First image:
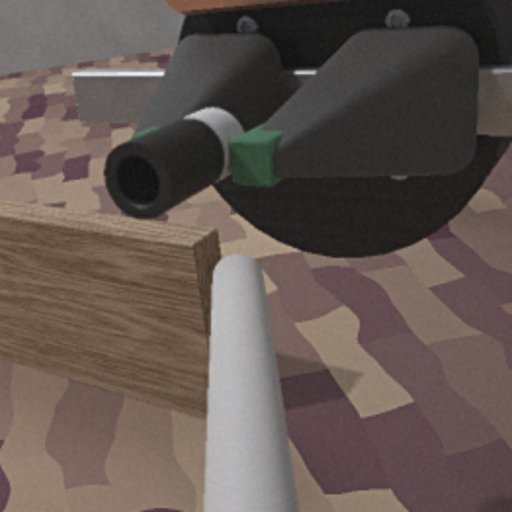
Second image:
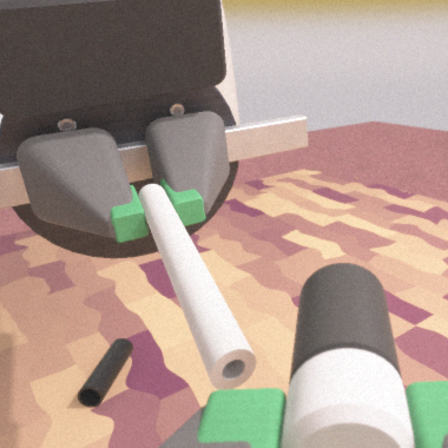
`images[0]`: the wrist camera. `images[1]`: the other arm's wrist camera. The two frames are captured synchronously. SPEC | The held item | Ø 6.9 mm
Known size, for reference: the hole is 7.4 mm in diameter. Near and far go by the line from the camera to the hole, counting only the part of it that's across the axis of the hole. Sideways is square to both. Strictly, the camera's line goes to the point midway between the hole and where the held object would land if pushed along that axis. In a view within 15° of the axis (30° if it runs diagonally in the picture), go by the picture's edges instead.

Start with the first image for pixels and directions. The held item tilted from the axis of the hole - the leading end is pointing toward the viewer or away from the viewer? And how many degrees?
away, 27°
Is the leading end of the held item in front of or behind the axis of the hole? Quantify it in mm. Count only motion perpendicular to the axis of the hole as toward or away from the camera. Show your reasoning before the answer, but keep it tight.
The first image: leading end at (238,278), hole at (136,181)
The second image: leading end at (233,369), hole at (342,301)
Let g be the gap along the axis, d the offset away from the first image's camera, and s the offset downward in the first image
s ≈ 18.9 mm
In the first image it looks -6.3 mm out along the axis: 0.64 g + 0.76 d - 0.11 s = -6.3
In the second image it looks -9.0 mm out along the axis: 0.56 g - 0.45 d - 0.7 s = -9.0
Solving: g = 1.8 mm, d = -7.1 mm
Final answer: in front, 7.1 mm
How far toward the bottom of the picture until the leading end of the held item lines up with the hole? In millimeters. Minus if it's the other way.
-18.9
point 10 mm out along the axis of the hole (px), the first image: (93,203)
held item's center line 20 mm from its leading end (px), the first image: (241,340)
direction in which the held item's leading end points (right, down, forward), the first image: [-0.01, -0.29, 0.96]
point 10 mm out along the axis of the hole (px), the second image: (341,263)
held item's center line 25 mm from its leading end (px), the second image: (192,282)
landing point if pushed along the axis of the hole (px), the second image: (231,378)
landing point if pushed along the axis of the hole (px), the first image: (244,273)
